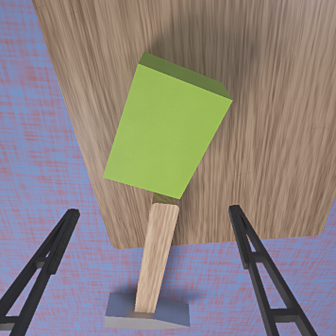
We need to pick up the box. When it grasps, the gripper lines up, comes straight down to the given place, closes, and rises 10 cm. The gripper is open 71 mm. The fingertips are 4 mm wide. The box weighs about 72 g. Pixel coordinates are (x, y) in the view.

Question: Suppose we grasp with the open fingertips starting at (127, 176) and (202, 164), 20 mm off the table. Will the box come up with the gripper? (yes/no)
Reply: no
